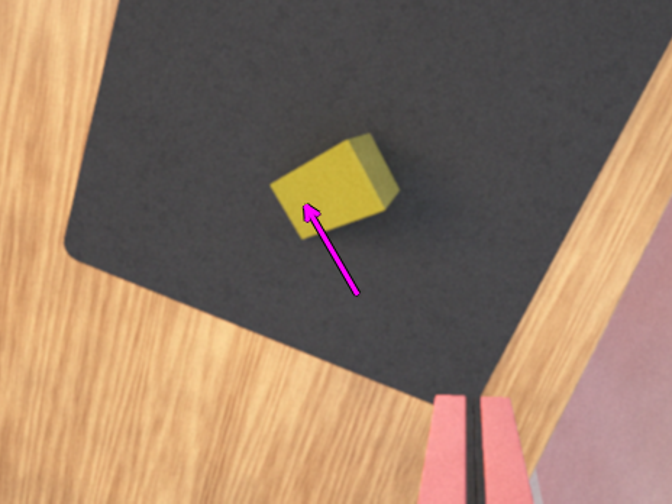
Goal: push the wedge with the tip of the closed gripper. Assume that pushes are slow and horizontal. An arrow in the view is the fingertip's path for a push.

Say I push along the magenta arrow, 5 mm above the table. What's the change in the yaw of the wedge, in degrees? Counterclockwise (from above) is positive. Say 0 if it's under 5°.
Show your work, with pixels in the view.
The push goes from [356, 293] to [306, 206].
In the view, it goes mostly up.
The center of mass is at [342, 184]. Projected to the push's height, it's at [347, 181].
The push's line passes left of the center of mass.
Pushing up, left of the center of mass, turns it clockwise.
Answer: -42
